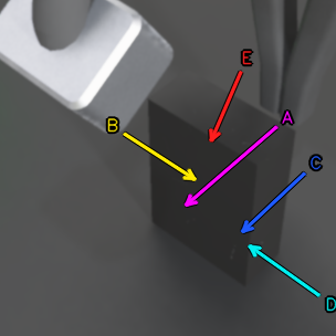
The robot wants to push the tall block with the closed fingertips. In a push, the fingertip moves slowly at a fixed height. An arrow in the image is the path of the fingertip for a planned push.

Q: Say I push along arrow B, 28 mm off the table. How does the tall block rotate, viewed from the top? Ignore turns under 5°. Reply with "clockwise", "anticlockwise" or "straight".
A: straight
